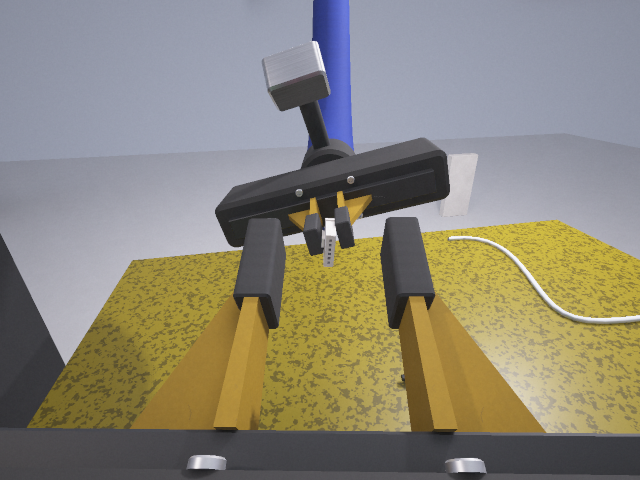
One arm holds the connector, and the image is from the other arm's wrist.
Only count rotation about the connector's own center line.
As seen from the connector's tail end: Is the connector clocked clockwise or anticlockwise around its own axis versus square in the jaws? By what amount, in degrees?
Anticlockwise, 19.1°
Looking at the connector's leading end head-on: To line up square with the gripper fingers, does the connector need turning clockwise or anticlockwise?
Anticlockwise
